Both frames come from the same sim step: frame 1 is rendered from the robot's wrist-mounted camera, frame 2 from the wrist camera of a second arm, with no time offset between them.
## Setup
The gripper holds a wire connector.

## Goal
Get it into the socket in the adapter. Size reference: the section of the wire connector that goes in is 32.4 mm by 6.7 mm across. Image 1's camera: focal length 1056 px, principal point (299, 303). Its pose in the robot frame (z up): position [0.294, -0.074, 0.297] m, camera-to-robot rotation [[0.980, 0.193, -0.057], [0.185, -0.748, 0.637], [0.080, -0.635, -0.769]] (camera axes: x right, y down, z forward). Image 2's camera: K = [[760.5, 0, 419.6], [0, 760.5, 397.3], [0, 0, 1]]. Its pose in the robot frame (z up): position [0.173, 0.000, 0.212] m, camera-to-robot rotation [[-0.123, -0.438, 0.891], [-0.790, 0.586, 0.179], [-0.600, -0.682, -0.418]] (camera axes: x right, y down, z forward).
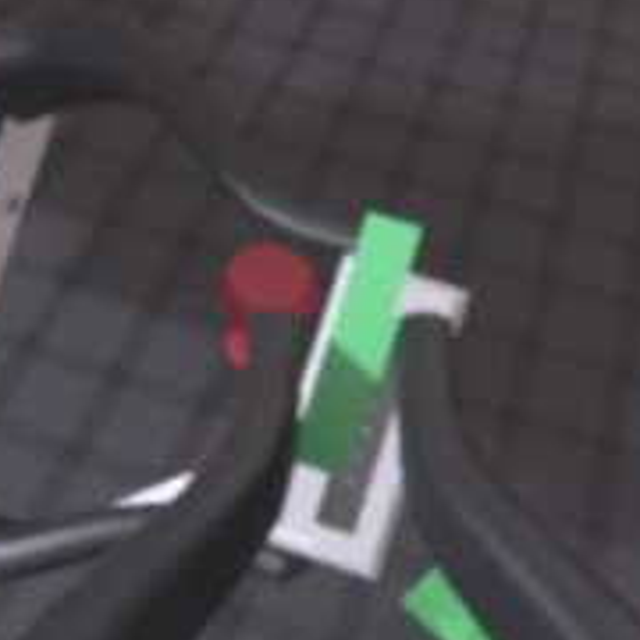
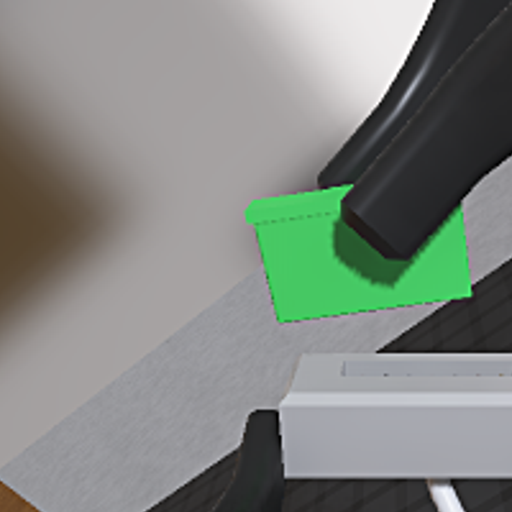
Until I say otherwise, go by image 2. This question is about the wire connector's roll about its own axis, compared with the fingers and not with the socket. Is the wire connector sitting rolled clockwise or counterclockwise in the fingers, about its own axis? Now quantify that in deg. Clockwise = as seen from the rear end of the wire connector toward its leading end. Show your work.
Across its leading end, its midline runs from (280, 317) to (471, 290)
Square in the fingers, that would run from (280, 326) to (465, 282)
So it's rolled about 17° clockwise
So: 17° clockwise

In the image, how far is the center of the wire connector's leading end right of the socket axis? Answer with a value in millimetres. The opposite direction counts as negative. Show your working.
Leading end at (375, 304), socket at (432, 368)
Gap along the axis ≈ 14.2 mm
Pushed straight in, it lands at (377, 380)
Its miss has a component of 55.0 px left
Scale that way ≈ 5.59 px/mm
Offset = 55.0 / 5.59 = 9.8 mm
So: -9.8

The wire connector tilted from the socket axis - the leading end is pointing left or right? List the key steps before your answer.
Leading end at (375, 304)
10 mm back along its center line: (364, 246)
If it were straight, that would be at (373, 245)
The difference has a component of 8.7 px left
At about 6.19 px/mm, that's 8.7 / 6.19 = 1.4 mm
Its rear end leans asin(1.4 / 10) = 8° that way, so its leading end points right
So: right

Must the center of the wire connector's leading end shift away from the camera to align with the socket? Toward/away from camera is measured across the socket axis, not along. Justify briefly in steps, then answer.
Leading end at (375, 304), socket at (432, 368)
Gap along the axis ≈ 14.2 mm
Pushed straight in, it lands at (377, 380)
Its miss has a component of 12.1 px towards the camera
Scale that way ≈ 2.31 px/mm
Offset = 12.1 / 2.31 = 5.2 mm
So: yes

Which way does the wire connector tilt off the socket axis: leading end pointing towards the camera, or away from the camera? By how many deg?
2° away
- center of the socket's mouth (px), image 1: (366, 431)
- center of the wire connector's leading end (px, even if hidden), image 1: (353, 362)
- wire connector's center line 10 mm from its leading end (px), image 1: (354, 352)
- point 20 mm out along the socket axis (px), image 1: (368, 441)
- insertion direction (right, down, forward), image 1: [0.05, 0.05, 1.00]
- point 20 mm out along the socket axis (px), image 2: (432, 261)
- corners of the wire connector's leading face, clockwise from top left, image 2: (283, 309), (469, 284), (472, 297), (277, 324)
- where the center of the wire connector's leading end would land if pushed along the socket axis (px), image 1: (353, 362)

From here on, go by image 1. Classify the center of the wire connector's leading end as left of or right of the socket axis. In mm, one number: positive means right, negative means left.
-2.1
